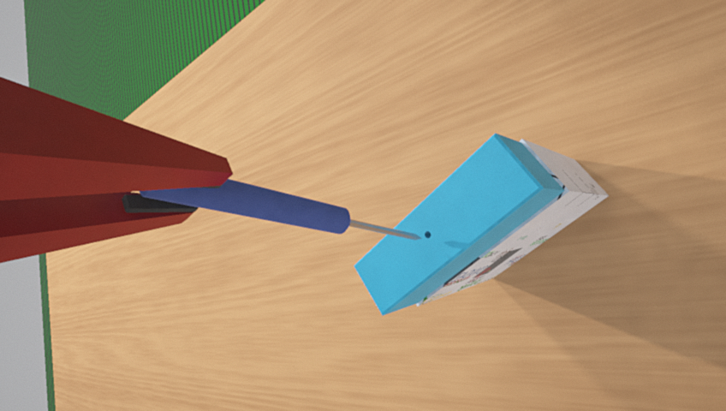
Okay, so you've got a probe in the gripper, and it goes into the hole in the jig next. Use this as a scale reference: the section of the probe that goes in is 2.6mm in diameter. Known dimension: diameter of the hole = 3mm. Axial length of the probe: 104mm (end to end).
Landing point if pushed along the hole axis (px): [429, 237]
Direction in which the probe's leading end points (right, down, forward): [0.74, 0.20, 0.64]

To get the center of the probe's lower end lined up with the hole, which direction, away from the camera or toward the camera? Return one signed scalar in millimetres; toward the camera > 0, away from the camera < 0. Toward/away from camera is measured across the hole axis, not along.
0
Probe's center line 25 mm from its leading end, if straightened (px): [384, 242]

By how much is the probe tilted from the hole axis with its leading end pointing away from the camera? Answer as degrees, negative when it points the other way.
-9

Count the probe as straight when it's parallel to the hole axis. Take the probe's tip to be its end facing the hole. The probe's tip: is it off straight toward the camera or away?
Toward, by 9°.

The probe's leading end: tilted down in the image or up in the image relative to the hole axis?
Down

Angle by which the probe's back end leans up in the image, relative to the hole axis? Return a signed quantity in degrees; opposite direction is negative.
+13
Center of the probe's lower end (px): [421, 238]
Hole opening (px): [427, 234]
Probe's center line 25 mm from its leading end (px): [376, 228]
